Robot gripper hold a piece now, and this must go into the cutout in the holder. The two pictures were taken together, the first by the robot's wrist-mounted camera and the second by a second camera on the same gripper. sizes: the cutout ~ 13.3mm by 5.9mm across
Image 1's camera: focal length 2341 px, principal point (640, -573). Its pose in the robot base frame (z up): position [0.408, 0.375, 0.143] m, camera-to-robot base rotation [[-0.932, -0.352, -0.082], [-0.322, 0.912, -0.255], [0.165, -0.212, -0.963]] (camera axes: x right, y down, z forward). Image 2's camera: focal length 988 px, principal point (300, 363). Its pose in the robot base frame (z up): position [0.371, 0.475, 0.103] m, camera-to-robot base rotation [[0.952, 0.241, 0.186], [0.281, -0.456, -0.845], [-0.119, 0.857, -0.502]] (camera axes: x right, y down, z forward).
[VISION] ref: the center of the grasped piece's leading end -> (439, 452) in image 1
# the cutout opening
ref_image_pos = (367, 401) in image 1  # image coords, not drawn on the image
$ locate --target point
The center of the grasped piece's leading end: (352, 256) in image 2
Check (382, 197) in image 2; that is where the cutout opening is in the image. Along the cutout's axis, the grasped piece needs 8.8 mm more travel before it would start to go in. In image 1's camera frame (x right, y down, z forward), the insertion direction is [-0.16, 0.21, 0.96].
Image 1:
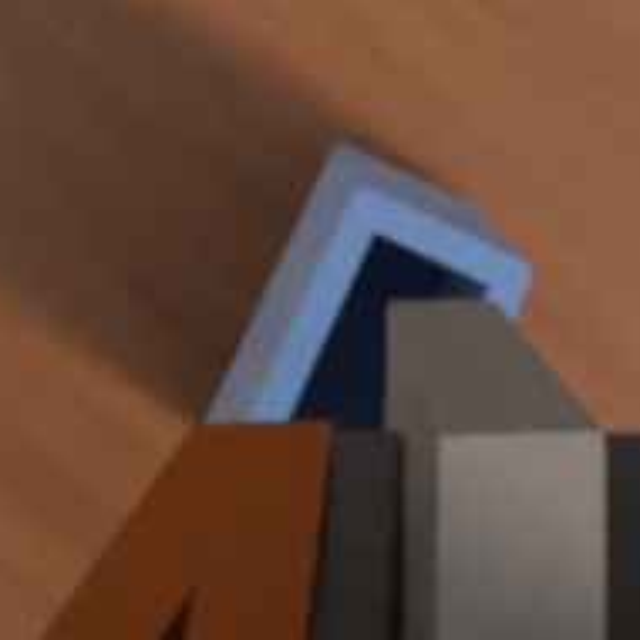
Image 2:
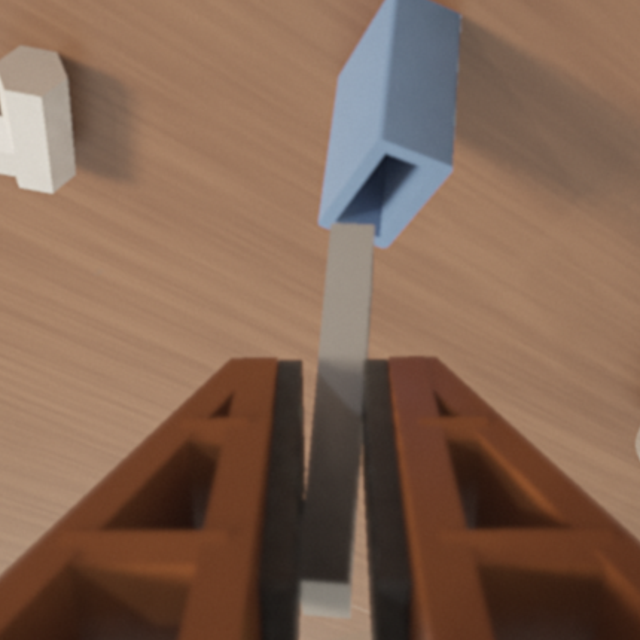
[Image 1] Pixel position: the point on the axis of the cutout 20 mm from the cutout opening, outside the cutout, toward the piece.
(396, 504)
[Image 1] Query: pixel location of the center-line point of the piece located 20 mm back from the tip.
(473, 547)
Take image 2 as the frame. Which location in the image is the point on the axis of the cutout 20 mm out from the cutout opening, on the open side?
(367, 349)
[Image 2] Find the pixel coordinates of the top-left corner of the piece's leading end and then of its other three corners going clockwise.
(330, 223), (374, 225), (372, 287), (333, 285)
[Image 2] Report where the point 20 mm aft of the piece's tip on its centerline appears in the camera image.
(339, 426)
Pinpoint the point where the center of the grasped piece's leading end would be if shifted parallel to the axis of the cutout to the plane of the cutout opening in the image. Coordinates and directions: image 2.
(360, 193)
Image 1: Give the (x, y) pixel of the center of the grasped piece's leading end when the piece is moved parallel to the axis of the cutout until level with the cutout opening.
(423, 411)
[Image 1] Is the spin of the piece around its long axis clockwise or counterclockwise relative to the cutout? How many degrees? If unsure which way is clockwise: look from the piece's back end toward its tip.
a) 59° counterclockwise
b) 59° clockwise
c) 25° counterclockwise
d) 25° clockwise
c
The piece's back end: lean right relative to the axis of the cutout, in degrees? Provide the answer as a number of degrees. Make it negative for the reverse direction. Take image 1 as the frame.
-1
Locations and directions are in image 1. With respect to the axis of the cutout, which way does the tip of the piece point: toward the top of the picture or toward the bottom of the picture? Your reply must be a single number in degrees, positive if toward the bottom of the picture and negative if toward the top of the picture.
3
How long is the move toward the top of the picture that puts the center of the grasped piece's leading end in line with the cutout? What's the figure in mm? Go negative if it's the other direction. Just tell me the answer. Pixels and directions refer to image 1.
0.5
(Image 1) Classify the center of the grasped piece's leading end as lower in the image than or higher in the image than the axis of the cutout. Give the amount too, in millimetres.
0.5 mm lower
